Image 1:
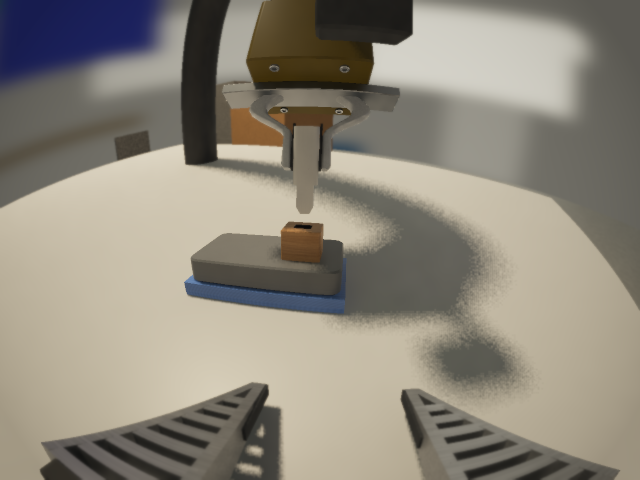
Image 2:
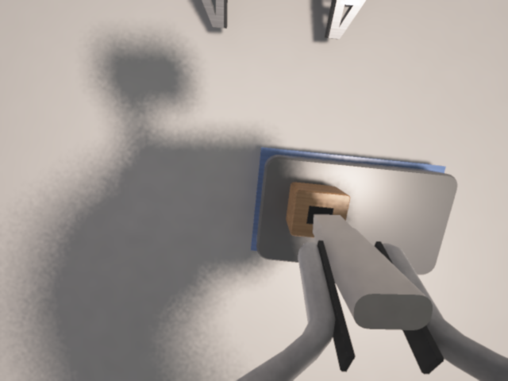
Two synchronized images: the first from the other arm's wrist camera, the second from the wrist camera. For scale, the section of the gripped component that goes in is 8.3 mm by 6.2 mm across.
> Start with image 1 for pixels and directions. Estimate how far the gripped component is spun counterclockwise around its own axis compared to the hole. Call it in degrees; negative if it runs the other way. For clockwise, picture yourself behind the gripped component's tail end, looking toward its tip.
5
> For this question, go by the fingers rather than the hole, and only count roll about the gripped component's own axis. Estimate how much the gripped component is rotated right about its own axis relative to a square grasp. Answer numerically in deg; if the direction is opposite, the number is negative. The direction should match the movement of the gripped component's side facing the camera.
0
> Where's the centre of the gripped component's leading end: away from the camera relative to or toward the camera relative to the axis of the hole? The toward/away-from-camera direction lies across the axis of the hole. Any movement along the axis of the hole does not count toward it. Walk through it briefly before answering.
Image 1: tip at [304, 213], hole at [303, 226]
Image 2: tip at [323, 220], hole at [320, 215]
Let g be the gap along the axis, d the offset away from image 1's camera, and s the offset to the right in image 1
s ≈ 0.7 mm
In image 1 it looks 6.9 mm out along the axis: 0.96 g + 0.28 d = 6.9
In image 2 it looks 1.7 mm out along the axis: 0.39 g + 0.76 d - 0.52 s = 1.7
Solving: g = 7.5 mm, d = -1.1 mm
=> toward
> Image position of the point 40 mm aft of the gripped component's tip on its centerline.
[306, 133]
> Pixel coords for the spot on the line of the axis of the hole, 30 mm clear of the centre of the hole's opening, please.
[304, 168]
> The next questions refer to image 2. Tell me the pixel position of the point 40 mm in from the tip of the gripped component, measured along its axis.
[382, 298]
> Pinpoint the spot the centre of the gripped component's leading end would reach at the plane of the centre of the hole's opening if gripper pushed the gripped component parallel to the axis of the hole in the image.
[318, 213]
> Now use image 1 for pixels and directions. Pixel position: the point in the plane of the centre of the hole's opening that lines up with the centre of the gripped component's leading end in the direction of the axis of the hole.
[304, 227]
